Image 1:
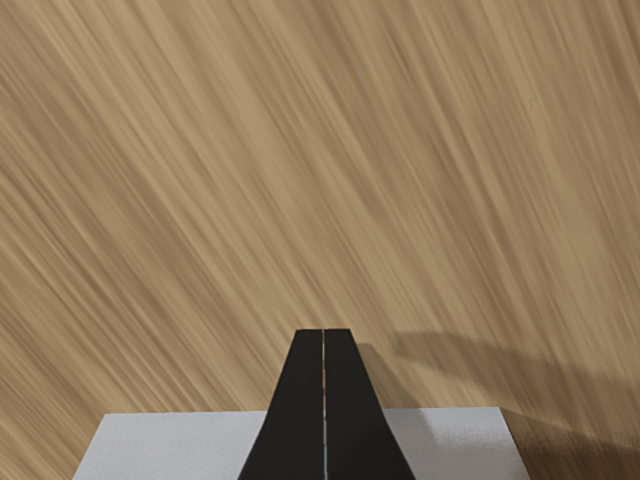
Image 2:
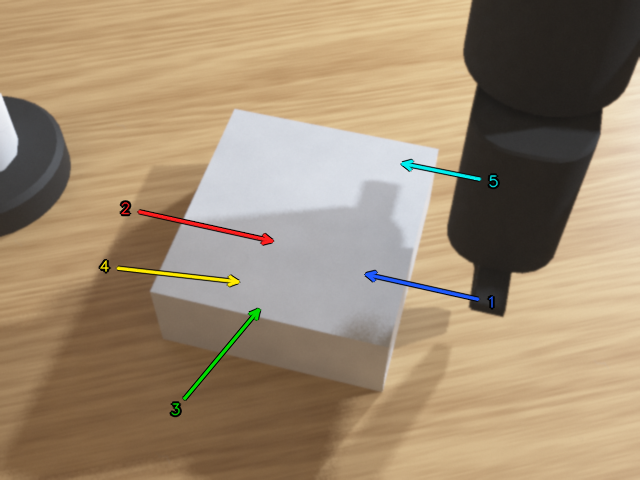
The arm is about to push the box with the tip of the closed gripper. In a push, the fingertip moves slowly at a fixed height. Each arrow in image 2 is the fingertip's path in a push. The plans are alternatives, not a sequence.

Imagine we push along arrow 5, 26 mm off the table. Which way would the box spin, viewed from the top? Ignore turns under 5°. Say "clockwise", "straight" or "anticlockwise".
anticlockwise

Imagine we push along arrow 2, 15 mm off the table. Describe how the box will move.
It slides along with almost no turn.

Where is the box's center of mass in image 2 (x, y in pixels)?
(304, 241)

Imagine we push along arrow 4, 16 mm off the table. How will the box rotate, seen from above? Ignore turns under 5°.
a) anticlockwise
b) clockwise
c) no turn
a
